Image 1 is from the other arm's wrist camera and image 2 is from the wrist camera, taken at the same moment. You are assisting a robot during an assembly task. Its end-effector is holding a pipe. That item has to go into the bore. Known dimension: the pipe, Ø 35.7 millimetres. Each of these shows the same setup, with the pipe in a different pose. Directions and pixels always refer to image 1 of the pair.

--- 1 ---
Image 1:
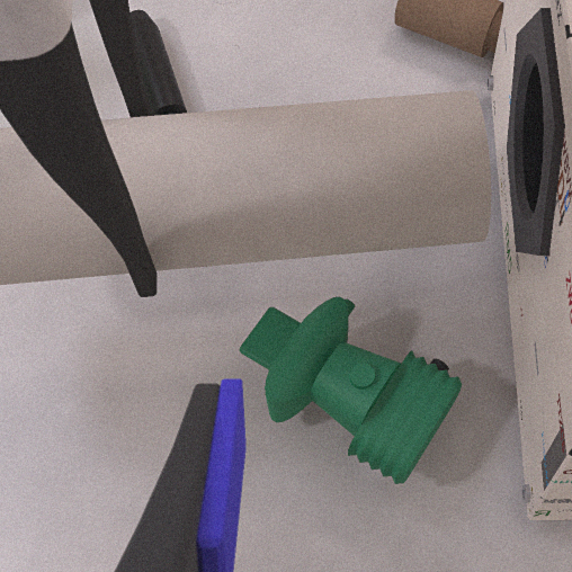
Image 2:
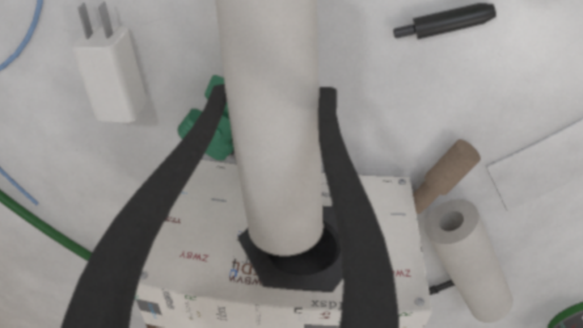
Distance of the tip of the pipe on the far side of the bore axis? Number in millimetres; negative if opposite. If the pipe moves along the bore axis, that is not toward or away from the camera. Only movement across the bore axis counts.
-4.8

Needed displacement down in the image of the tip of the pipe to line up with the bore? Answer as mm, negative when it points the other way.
-6.6
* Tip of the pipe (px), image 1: (476, 166)
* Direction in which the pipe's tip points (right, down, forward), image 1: [0.99, -0.09, 0.06]

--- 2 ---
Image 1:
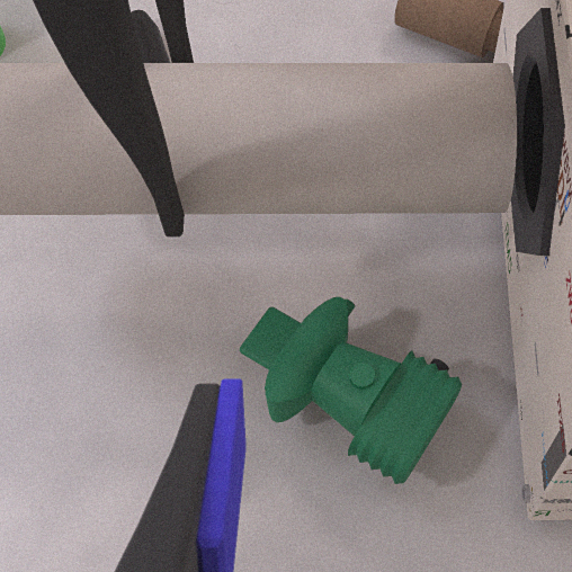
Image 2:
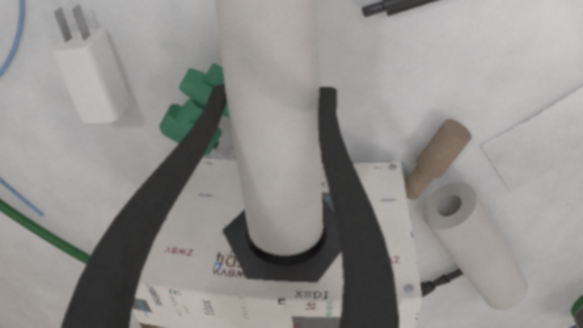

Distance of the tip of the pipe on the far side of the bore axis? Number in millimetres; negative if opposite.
0.0

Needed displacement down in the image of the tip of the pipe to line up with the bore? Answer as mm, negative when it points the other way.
0.0
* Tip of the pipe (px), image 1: (504, 138)
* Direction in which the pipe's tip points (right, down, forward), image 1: [1.00, -0.01, 0.03]

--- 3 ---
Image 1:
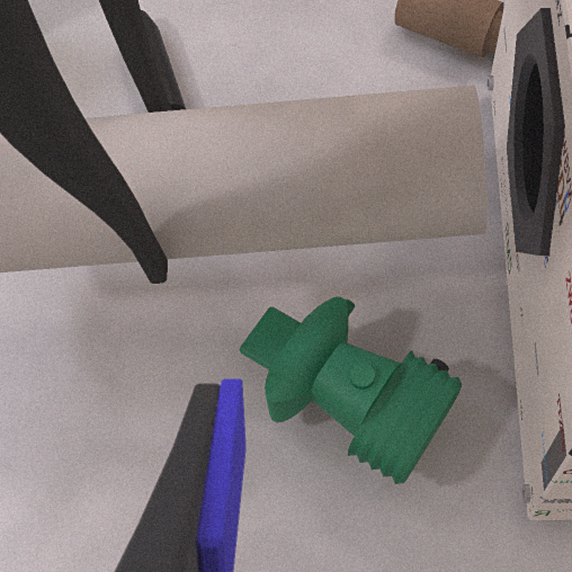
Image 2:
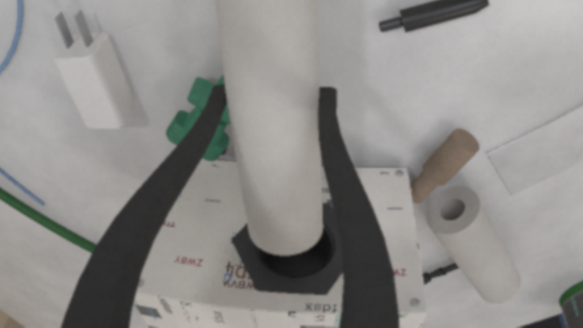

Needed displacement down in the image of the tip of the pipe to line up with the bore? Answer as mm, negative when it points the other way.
-5.1
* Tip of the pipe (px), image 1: (479, 160)
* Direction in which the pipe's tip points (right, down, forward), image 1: [1.00, -0.08, -0.04]

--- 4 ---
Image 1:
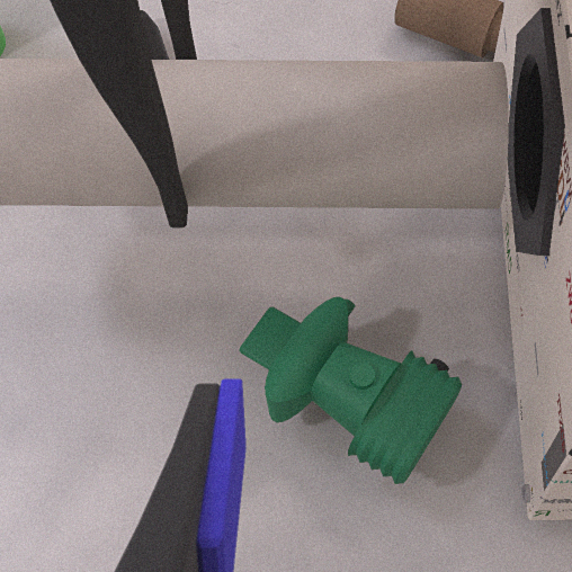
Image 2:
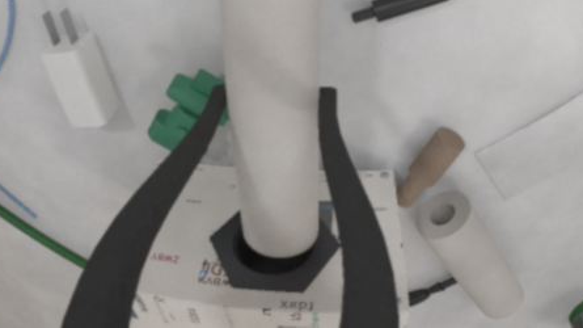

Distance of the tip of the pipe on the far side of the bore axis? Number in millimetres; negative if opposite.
5.3

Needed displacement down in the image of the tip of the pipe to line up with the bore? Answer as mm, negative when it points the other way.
0.6
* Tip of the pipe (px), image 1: (499, 136)
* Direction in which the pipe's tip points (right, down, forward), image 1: [1.00, 0.01, 0.00]

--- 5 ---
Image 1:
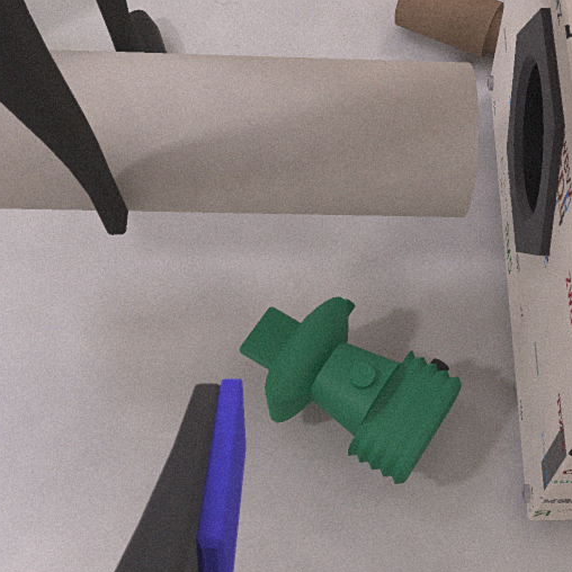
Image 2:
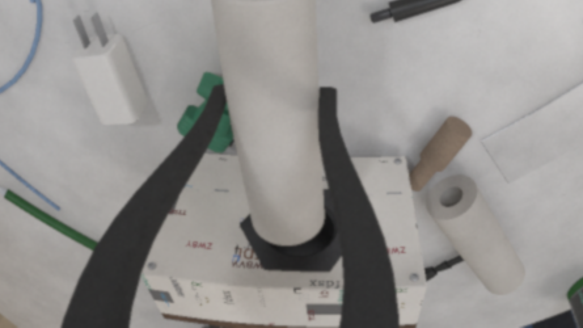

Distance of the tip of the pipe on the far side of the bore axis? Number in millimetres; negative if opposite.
-7.4

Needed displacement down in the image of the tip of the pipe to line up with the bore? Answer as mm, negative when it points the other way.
-0.5
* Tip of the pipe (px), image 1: (464, 140)
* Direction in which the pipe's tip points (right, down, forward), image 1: [1.00, 0.01, 0.08]
